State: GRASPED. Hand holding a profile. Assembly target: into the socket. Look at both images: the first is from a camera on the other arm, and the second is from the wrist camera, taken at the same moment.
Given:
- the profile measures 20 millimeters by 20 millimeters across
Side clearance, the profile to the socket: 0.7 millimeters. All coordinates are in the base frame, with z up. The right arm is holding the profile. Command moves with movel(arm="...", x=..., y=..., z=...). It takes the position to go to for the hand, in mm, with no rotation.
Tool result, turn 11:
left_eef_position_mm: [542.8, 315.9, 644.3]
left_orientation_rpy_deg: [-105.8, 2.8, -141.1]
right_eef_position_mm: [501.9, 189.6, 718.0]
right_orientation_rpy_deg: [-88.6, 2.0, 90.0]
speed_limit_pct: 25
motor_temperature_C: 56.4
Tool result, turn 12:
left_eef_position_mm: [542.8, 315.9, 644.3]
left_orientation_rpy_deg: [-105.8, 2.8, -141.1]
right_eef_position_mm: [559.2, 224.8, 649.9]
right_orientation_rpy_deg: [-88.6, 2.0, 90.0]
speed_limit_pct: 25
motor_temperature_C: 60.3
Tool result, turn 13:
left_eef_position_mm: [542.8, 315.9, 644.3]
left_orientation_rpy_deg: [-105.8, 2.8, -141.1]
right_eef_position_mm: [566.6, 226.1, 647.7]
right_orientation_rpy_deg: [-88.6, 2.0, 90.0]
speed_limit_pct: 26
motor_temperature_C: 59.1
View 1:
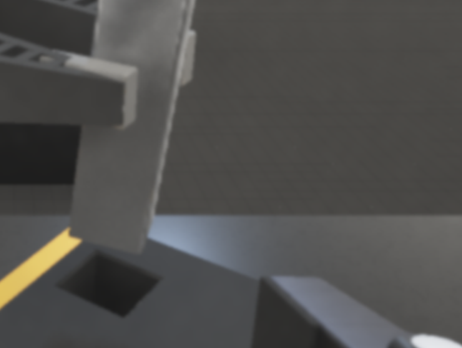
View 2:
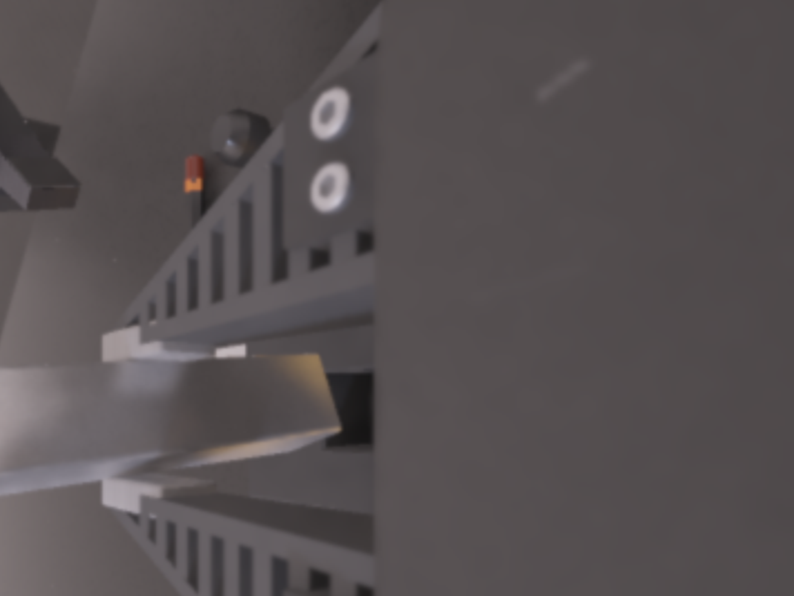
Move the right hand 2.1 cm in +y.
movel(arm="right", x=566.6, y=247.1, z=647.7)
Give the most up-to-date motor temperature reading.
59.1 C
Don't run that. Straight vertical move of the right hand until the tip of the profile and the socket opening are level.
movel(arm="right", x=566.6, y=226.1, z=628.2)
